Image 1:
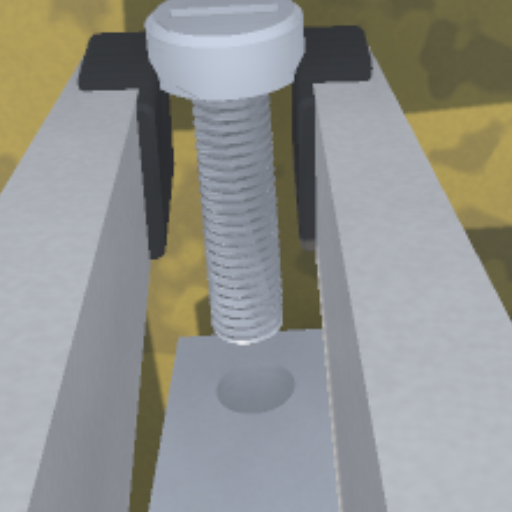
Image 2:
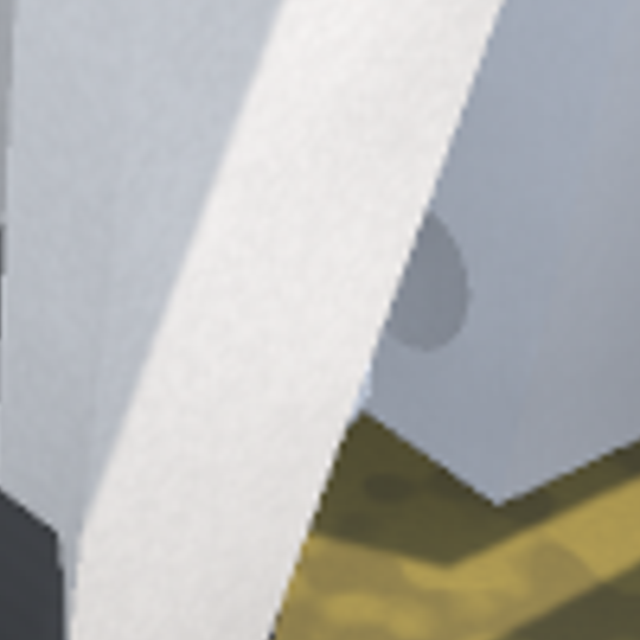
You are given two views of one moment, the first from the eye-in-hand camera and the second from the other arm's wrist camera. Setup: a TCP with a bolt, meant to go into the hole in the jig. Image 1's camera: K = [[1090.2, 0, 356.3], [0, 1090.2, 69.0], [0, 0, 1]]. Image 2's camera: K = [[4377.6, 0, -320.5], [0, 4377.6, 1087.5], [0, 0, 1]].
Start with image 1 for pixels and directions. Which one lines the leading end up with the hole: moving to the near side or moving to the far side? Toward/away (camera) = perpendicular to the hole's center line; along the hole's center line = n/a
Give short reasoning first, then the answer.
Image 1: leading end at (248, 323), hole at (255, 387)
Image 2: leading end at (325, 356), hole at (411, 276)
Let g be the gap along the axis, d the offset away from image 1's camera, and s the offset to the right in image 1
s ≈ -0.2 mm
In image 1 it looks 6.8 mm out along the axis: 0.78 g + 0.63 d = 6.8
In image 2 it looks 2.2 mm across the axis (down is positive): 0.77 d - 0.64 s = 2.2
Solving: g = 6.5 mm, d = 2.7 mm
Final answer: near side
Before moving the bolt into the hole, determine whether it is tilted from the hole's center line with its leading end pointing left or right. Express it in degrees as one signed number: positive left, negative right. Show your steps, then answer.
Leading end at (248, 323)
30 mm back along its center line: (228, 73)
If it were straight, that would be at (223, 73)
The difference has a component of 5.0 px right
At about 10.18 px/mm, that's 5.0 / 10.18 = 0.5 mm
Its back end leans asin(0.5 / 30) = 1° that way, so its leading end points left
Final answer: 1
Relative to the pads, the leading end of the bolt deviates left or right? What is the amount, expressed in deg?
right, 2°
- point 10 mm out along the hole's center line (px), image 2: (284, 330)
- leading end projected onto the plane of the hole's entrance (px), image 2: (408, 320)
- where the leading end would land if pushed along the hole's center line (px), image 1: (252, 371)
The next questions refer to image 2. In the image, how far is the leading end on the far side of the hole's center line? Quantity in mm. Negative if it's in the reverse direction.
1.6
